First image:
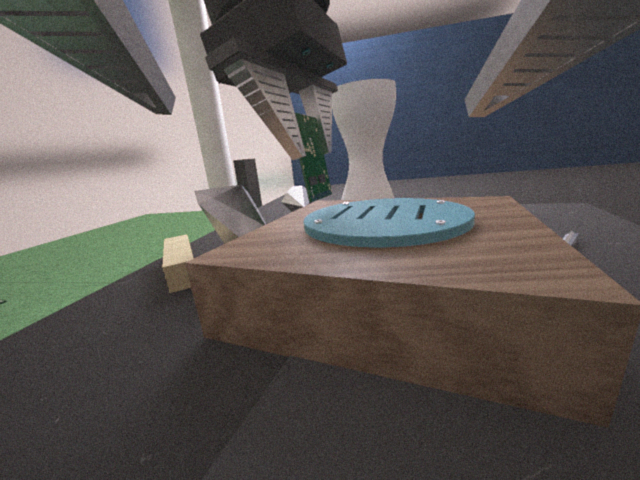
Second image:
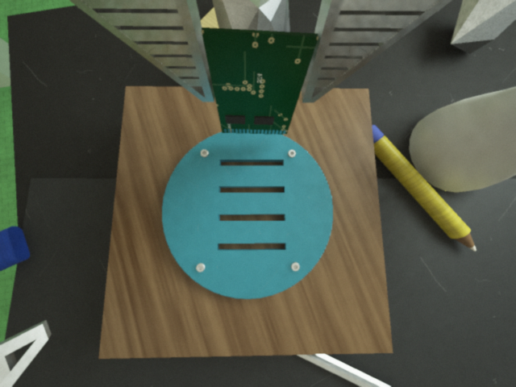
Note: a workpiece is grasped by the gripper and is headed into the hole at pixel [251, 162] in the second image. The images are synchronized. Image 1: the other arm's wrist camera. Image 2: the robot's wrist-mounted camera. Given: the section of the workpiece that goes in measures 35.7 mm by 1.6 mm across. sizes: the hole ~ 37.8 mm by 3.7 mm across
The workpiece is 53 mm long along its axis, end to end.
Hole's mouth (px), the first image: (342, 212)
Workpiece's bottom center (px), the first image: (321, 198)
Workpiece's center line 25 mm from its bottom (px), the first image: (313, 160)
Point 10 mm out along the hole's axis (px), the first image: (341, 196)
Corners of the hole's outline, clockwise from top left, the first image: (329, 219), (348, 206), (353, 206), (335, 219)
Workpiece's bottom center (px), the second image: (254, 132)
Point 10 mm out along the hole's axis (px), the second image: (251, 157)
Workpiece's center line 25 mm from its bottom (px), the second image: (256, 99)
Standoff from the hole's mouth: 8.9 mm
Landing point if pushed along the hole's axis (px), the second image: (254, 139)
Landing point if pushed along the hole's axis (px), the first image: (323, 211)
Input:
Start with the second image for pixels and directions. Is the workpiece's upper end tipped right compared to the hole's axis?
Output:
Yes
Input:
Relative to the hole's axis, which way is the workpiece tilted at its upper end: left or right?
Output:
Right
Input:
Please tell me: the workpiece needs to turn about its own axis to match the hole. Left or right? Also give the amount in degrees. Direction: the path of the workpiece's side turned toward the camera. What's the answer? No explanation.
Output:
1° right
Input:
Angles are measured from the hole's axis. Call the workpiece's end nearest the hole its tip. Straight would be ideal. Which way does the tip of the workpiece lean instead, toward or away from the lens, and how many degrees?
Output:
Toward the lens, 8°
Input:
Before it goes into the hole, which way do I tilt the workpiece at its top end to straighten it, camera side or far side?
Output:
Camera side
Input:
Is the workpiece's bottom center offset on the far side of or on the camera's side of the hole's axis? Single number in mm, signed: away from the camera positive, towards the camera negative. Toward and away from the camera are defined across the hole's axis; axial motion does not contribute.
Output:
+14.4
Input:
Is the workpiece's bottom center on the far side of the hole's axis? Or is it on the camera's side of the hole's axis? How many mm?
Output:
14.4 mm to the far side
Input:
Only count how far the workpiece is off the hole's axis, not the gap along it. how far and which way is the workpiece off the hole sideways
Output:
1.7 mm right
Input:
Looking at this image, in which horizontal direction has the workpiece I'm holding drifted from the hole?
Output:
To the right.
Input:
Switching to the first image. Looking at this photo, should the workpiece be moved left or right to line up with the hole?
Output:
It should be moved right.
